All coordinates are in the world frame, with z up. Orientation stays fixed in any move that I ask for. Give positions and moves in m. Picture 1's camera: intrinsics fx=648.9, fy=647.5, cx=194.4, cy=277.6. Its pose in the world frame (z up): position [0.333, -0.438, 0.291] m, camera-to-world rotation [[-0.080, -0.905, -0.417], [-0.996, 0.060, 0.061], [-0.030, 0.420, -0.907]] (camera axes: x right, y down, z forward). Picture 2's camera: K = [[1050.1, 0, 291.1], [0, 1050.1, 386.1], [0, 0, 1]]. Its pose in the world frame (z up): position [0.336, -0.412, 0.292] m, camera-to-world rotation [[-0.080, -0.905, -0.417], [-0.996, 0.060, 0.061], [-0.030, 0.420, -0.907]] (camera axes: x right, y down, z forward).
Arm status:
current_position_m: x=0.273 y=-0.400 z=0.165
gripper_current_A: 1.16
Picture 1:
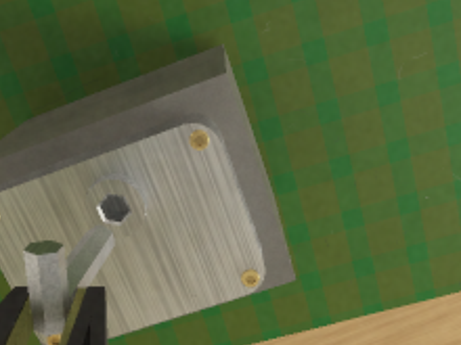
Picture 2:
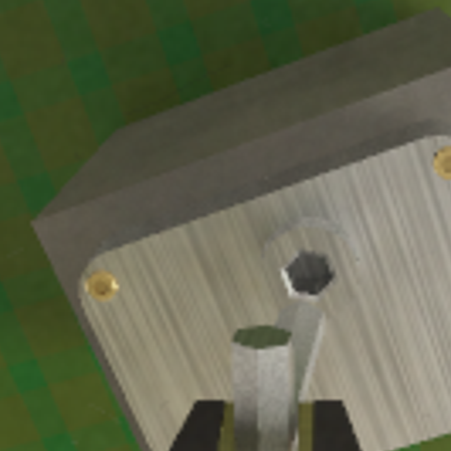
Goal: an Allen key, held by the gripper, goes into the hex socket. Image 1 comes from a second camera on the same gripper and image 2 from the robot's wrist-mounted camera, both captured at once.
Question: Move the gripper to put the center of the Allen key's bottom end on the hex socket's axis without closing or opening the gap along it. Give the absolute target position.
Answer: x=0.274 y=-0.401 z=0.165
